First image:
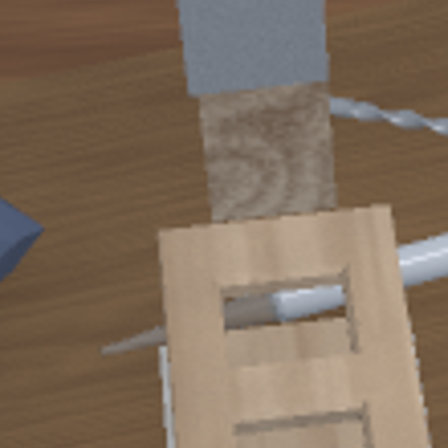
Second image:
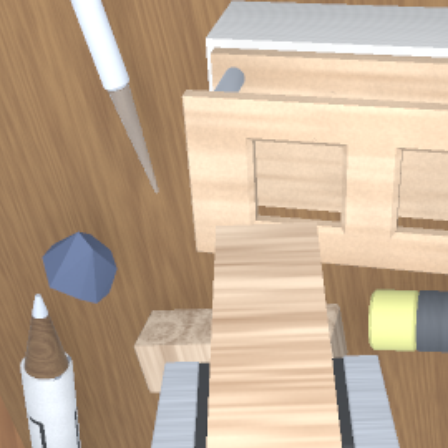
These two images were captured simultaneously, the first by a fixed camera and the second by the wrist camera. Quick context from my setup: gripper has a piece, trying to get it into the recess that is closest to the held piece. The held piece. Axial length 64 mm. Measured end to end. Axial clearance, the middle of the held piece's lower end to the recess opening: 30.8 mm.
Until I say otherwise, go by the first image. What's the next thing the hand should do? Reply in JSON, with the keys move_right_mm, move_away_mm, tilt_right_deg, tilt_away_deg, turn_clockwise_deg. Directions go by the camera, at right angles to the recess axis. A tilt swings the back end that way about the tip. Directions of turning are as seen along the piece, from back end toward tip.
{"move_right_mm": 0.2, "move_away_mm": 0.1, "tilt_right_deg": 0, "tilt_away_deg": 13, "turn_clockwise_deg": 0}
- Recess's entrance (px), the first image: (284, 315)
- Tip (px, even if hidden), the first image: (269, 168)
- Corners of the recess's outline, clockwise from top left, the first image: (219, 281), (340, 267), (352, 349), (227, 363)
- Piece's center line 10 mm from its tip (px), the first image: (265, 129)
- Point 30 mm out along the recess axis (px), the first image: (270, 171)
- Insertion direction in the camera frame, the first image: [0.05, 0.82, 0.57]
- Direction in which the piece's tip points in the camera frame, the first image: [0.03, 0.66, 0.75]
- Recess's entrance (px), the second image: (296, 187)
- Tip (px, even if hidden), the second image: (267, 264)
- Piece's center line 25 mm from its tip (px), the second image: (270, 341)
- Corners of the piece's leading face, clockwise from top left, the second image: (220, 227), (312, 223), (312, 298), (225, 302)
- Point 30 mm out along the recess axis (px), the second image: (267, 261)
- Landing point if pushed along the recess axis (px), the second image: (297, 188)
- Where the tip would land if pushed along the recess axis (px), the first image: (283, 315)
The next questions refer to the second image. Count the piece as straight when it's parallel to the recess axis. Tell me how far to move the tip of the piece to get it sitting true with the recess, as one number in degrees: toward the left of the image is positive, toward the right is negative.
-13°
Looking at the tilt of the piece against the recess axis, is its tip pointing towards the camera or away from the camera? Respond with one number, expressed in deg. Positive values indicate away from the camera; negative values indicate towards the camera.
+4
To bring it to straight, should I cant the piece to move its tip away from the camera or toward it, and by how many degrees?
Tip toward the camera, 4°
